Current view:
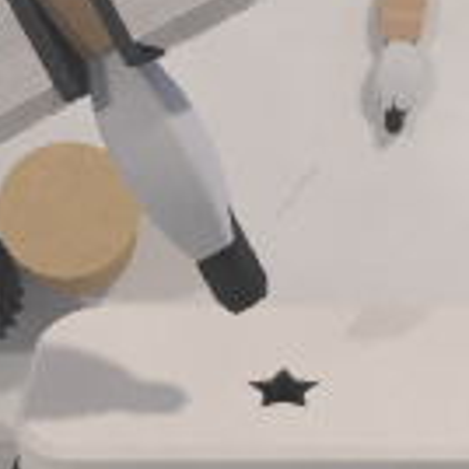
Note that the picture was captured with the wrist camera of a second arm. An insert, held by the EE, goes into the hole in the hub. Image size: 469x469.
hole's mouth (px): [283, 389]
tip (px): [248, 306]
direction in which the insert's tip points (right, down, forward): [0.47, 0.87, 0.16]
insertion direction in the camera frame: [0.00, 0.85, 0.52]
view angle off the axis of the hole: 55 deg
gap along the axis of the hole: 8.9 mm
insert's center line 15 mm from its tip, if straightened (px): [246, 134]
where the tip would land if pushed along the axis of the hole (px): [250, 396]

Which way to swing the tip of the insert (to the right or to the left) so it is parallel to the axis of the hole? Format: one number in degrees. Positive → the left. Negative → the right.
28

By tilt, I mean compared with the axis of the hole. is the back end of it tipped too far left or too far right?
left

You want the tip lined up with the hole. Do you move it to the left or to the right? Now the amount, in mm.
2.8 mm right

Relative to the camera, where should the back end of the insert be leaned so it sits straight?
Toward the camera

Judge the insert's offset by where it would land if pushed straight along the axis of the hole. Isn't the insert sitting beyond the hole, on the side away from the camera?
No

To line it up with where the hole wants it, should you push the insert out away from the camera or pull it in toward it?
Push out
